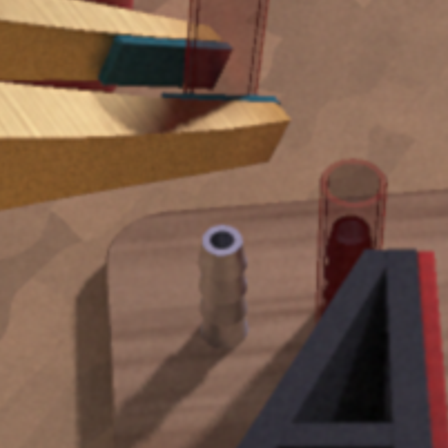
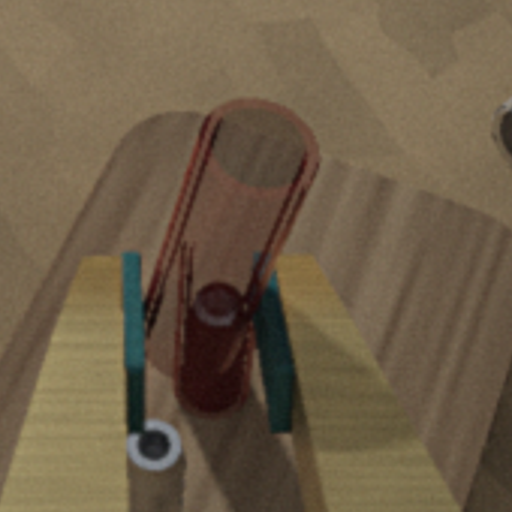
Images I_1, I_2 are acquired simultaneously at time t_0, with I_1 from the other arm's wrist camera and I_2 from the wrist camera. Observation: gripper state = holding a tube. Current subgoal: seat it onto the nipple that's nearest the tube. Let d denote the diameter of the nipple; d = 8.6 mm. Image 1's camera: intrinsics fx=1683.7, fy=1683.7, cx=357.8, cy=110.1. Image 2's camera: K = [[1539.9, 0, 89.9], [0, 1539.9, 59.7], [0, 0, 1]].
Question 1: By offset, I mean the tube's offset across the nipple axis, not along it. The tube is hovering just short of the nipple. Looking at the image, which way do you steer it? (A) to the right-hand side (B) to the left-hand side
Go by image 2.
B
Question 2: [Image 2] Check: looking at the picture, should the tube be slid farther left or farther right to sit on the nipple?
Farther left
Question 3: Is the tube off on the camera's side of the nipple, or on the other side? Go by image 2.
the camera's side
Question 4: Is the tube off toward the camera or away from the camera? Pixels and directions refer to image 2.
toward the camera
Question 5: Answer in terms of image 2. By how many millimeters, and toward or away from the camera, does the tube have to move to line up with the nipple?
1.7 mm away from the camera.
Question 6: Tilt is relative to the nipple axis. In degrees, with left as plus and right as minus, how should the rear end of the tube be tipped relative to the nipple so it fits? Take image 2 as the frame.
+9°
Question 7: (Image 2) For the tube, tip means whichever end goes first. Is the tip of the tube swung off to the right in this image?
No.
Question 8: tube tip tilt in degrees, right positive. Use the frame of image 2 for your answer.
-9
